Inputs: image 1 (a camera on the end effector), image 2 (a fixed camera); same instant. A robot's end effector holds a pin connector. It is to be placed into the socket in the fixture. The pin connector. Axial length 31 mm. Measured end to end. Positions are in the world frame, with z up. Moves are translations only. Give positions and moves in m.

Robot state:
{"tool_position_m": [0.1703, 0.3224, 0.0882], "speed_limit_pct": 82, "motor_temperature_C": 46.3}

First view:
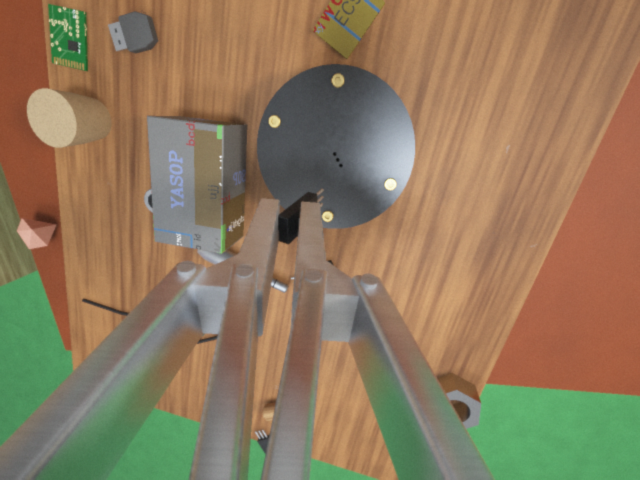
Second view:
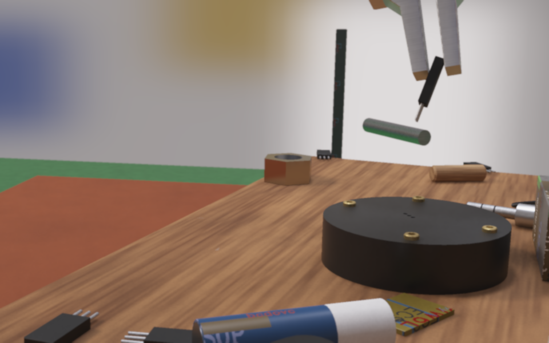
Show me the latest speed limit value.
82%
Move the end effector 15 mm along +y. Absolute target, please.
[0.1703, 0.3374, 0.0882]
